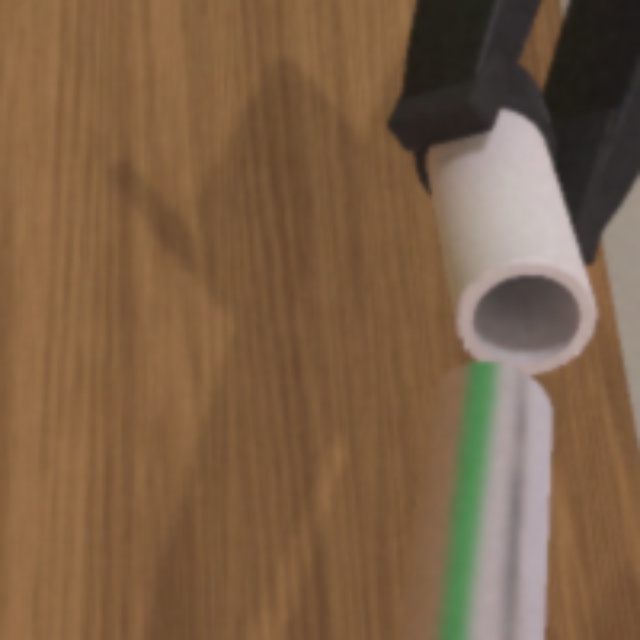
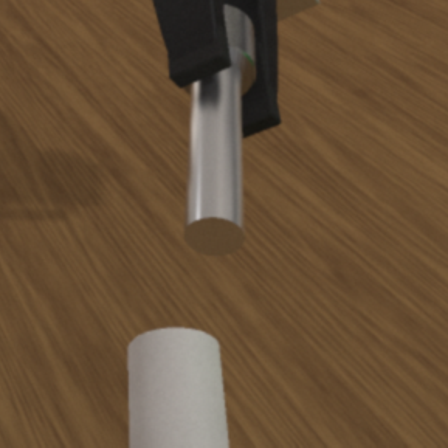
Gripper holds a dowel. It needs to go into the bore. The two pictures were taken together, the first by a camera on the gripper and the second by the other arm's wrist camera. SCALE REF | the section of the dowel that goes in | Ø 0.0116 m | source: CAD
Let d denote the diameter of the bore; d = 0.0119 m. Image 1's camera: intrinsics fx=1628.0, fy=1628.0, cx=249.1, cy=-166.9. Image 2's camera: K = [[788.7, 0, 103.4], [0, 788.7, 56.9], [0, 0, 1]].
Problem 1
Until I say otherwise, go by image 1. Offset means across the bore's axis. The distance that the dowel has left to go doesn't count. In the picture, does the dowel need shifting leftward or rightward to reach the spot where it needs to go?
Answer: It needs shifting rightward.
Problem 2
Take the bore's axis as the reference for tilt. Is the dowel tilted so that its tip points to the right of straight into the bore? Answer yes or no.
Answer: yes
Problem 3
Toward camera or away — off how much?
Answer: 7.7 mm toward the camera.
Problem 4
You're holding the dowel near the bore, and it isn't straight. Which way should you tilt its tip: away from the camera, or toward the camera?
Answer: toward
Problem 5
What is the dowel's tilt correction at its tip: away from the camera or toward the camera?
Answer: The tip needs 2.8° toward the camera.
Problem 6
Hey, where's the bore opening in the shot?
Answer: (526, 319)
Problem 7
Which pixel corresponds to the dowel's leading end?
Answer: (490, 411)
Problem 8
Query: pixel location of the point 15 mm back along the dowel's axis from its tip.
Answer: (480, 525)
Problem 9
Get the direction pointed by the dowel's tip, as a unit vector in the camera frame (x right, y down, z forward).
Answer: [0.20, -0.34, 0.92]
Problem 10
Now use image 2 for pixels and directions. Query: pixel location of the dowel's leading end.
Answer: (213, 237)
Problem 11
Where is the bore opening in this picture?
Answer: (173, 345)
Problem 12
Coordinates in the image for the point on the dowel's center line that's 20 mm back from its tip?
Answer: (215, 161)
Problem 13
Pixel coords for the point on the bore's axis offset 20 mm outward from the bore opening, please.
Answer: (167, 241)
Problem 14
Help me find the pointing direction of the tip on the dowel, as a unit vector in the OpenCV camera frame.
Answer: [-0.12, 0.62, -0.77]
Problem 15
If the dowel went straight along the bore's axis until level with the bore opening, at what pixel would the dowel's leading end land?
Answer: (225, 350)
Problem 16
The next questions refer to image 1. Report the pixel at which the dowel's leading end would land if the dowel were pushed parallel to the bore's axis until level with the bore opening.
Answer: (463, 272)
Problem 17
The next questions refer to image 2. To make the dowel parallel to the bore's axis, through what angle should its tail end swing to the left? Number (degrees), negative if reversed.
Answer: 5.7
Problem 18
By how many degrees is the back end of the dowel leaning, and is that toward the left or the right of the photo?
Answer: 5.7°, toward the right.
